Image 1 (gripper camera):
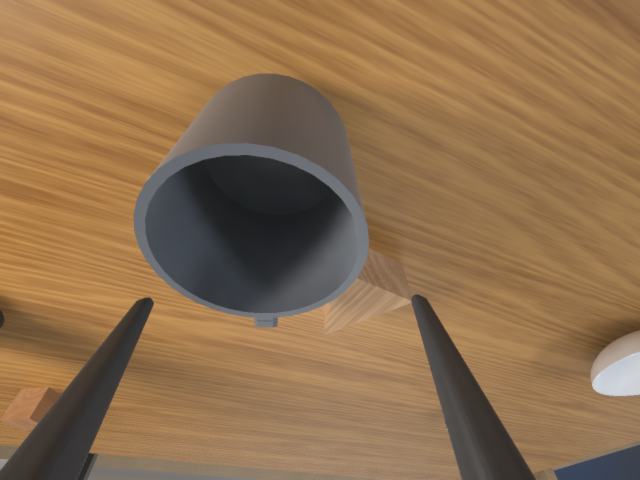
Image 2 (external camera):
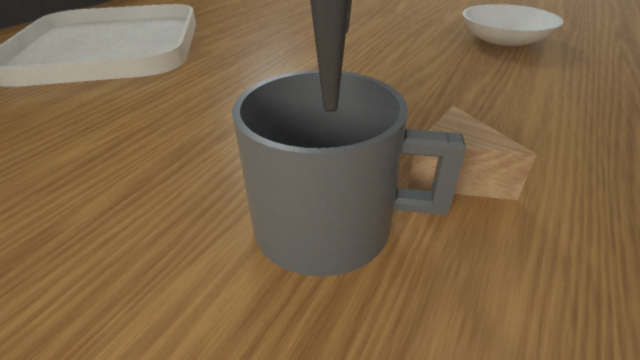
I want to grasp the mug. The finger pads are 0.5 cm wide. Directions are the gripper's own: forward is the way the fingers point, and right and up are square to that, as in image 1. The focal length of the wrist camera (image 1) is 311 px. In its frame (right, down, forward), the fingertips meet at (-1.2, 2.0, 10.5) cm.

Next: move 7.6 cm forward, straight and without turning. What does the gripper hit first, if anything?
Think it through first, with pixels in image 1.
Path of the gripper's tip: (283, 299) to (293, 183)
Height above the table: 9.1 cm to 1.6 cm
After 1.6 cm, a finger hits the mug at (165, 270).
Answer: The mug
